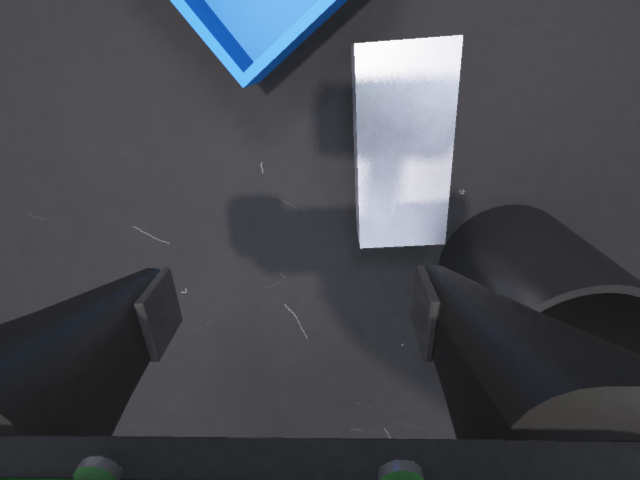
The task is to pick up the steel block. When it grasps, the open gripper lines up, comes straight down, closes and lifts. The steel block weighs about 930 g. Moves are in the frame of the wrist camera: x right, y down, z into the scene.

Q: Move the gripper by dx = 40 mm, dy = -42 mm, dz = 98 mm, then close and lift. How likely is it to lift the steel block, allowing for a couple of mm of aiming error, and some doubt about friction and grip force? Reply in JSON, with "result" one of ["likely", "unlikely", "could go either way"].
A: {"result": "could go either way"}
